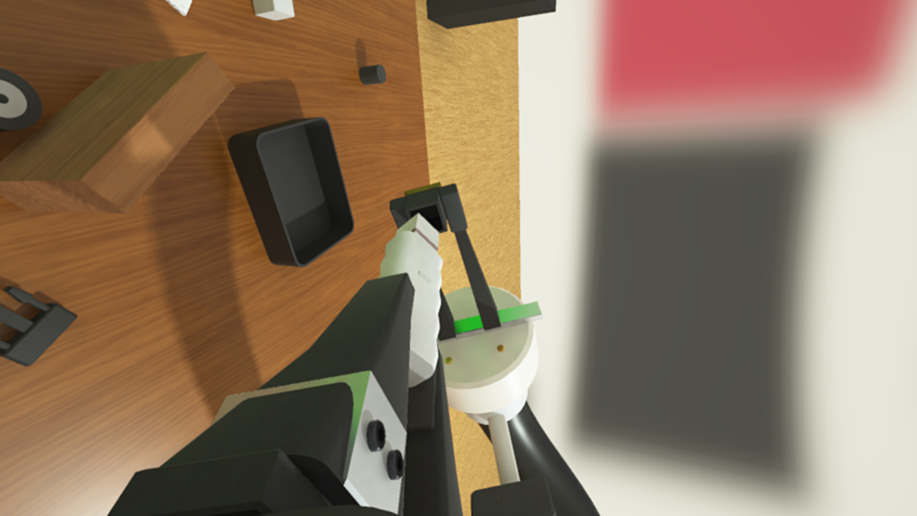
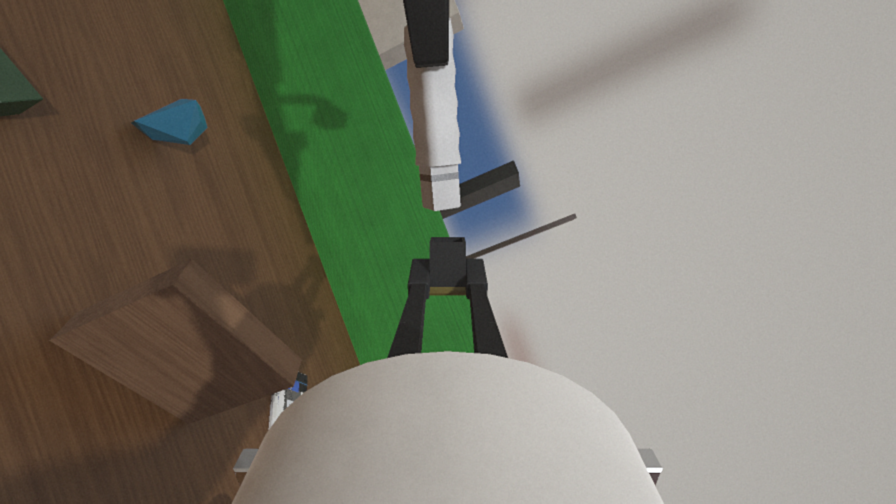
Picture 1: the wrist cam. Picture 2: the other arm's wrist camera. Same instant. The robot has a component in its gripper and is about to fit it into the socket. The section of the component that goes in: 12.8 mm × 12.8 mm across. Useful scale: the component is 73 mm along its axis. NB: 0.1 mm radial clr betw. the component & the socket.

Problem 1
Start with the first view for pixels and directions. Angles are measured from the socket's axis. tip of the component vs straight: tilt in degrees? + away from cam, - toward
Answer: -7°
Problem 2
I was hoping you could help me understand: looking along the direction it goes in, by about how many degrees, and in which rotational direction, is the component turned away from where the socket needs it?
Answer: 26° counterclockwise
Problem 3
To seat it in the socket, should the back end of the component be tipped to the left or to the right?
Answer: right
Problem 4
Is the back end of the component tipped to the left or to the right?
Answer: left
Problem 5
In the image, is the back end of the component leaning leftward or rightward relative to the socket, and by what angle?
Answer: Leftward, 2°
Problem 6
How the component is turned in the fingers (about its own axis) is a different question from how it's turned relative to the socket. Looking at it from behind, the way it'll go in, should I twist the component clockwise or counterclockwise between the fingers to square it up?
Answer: clockwise
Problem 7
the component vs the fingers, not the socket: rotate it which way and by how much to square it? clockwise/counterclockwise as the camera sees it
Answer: clockwise, 26°
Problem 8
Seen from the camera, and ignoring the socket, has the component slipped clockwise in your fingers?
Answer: No
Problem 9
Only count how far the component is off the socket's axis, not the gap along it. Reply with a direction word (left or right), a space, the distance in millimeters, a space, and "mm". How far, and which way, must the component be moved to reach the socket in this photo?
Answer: right 3.5 mm
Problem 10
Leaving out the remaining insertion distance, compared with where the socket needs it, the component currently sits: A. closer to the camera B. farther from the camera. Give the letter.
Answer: A
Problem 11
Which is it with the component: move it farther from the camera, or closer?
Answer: Move it farther from the camera, 1.0 mm.
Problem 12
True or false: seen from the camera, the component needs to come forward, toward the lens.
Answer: False
